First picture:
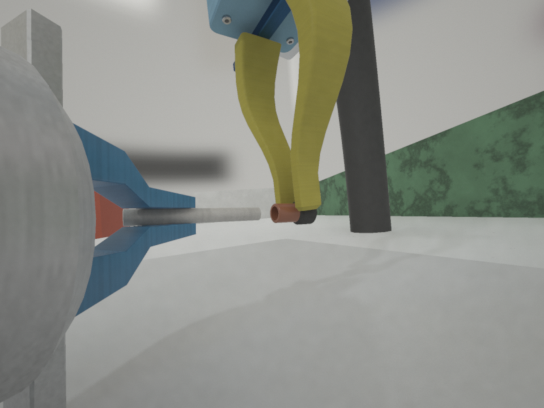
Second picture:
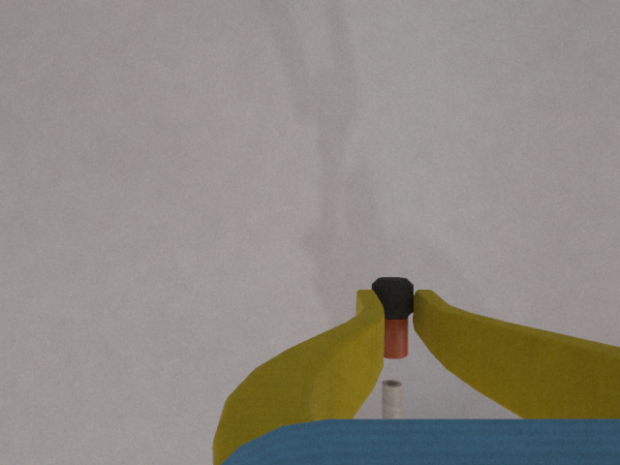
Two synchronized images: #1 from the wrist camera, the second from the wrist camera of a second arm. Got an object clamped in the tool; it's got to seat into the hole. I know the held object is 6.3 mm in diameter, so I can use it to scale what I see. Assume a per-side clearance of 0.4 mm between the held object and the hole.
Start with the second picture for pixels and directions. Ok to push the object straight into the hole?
Yes. It's lined up and straight, so slide it straight in.
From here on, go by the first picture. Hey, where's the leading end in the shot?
(258, 213)
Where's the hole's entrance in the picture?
(274, 213)
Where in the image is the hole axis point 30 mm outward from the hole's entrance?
(215, 215)
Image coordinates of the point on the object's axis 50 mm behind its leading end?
(136, 217)
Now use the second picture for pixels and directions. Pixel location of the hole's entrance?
(392, 354)
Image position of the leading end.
(391, 383)
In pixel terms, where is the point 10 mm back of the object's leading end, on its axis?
(391, 414)
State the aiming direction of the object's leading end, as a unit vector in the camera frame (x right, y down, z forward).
[0.00, -1.00, -0.04]
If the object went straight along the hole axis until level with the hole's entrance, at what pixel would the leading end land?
(392, 354)
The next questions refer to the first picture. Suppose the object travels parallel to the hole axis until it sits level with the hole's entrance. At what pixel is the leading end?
(274, 213)
